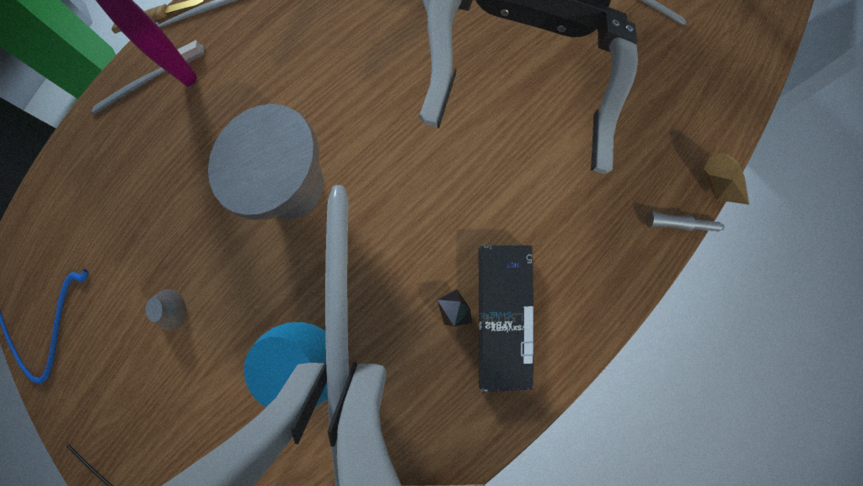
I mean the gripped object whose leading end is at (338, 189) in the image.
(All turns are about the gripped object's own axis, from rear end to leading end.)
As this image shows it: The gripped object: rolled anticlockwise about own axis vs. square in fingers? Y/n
no
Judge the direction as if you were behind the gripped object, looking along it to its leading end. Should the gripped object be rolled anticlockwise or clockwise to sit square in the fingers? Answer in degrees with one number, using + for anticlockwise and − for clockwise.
17
